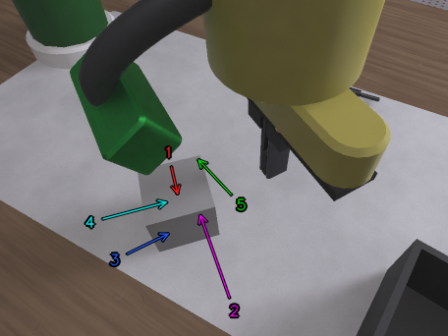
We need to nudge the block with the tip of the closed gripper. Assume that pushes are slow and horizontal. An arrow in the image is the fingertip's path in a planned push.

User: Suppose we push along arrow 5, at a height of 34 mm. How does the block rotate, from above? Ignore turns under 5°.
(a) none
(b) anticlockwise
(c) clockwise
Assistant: b
